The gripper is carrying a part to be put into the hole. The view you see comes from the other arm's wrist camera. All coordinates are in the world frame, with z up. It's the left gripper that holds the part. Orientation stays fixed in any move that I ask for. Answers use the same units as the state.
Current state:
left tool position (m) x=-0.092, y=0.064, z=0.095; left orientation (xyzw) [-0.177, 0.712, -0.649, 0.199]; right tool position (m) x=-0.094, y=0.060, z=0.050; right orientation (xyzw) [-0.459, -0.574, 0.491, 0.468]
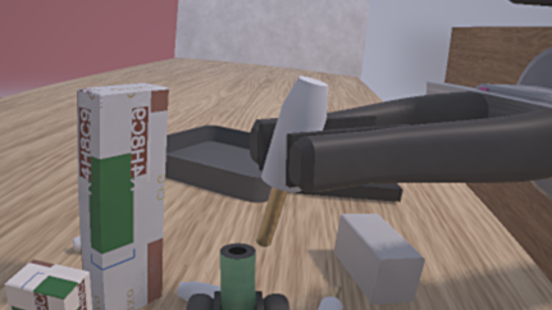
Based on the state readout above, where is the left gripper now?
x=-0.092, y=0.064, z=0.095
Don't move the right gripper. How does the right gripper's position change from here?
x=0.000, y=0.000, z=0.000
